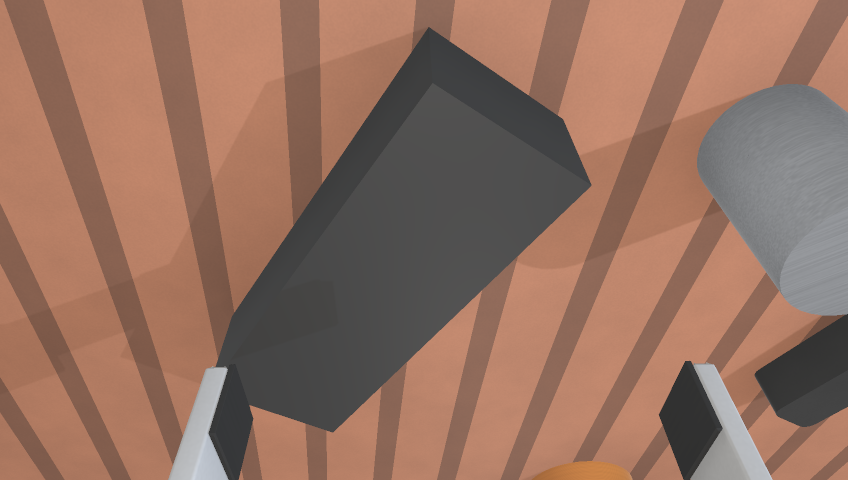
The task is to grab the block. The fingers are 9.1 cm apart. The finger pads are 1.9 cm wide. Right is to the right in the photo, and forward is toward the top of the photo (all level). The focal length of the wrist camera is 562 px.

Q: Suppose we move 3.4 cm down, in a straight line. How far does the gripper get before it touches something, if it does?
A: All the way

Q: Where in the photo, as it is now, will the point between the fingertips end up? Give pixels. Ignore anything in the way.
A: [451, 279]

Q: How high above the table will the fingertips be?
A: 6.9 cm

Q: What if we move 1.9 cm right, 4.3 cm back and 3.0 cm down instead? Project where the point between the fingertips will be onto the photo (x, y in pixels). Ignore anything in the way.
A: [508, 387]

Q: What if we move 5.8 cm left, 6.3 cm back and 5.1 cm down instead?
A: [280, 376]
